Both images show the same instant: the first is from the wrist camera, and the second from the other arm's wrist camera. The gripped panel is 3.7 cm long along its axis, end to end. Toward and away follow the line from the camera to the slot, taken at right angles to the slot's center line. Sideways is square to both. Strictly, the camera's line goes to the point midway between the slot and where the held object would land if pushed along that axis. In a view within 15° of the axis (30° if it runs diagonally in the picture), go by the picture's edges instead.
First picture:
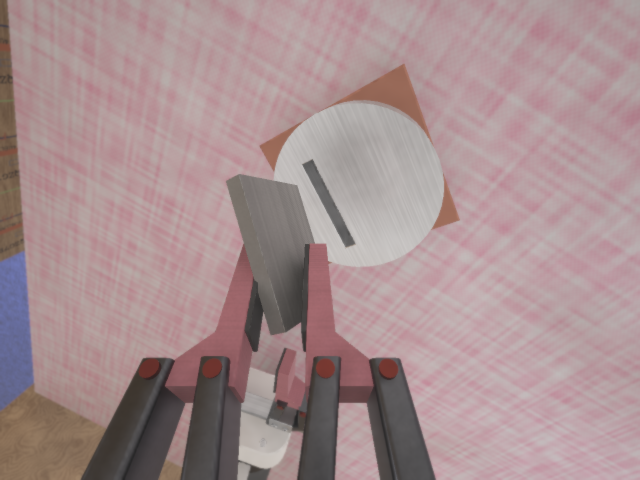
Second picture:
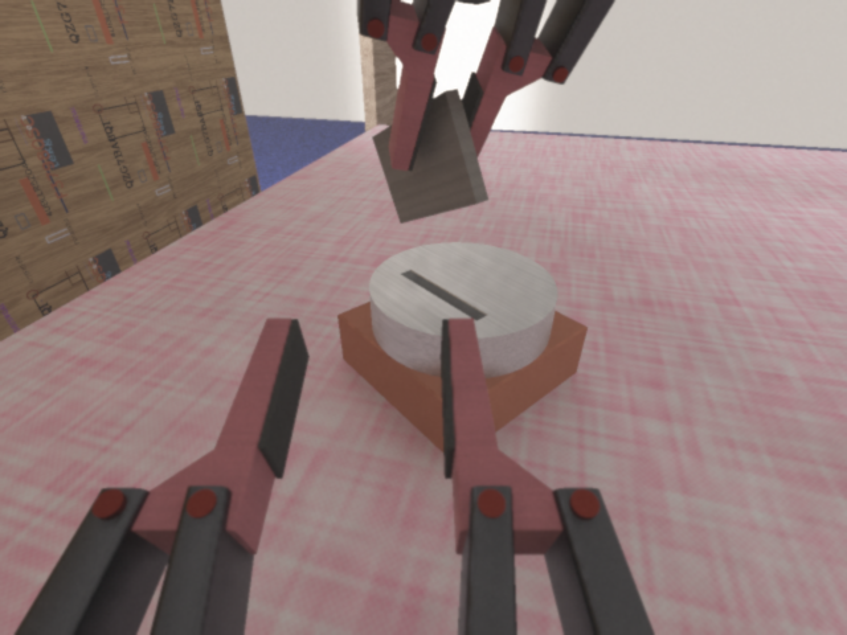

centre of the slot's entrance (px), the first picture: (329, 206)
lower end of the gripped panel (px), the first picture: (309, 244)
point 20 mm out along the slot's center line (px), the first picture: (321, 222)
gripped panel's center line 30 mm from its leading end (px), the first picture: (267, 252)
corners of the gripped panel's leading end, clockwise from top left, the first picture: (286, 190), (297, 185), (333, 300), (320, 303)
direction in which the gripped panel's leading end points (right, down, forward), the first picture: [0.42, -0.07, 0.90]
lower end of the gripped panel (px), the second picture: (439, 213)
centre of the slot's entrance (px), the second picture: (440, 292)
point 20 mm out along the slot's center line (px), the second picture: (441, 251)
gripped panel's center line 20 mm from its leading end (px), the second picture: (423, 161)
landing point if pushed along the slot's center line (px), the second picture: (438, 295)
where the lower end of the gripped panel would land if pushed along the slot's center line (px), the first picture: (326, 210)
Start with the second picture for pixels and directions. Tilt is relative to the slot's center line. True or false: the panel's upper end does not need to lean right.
false
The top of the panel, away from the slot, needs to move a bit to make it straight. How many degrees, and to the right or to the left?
19° to the right
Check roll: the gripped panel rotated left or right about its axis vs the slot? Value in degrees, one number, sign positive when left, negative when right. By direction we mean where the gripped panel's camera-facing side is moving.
+1
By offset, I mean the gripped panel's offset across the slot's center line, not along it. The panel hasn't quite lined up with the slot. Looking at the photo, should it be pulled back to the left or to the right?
It should be pulled back to the right.
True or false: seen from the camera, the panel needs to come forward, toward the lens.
False
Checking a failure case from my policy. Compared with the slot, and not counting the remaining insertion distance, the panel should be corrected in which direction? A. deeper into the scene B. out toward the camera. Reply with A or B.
A
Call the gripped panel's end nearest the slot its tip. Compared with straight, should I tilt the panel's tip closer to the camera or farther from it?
Farther from the camera.
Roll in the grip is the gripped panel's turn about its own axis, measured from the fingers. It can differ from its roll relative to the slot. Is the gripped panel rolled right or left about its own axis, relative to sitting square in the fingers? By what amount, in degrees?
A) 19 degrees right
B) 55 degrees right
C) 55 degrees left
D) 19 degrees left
A
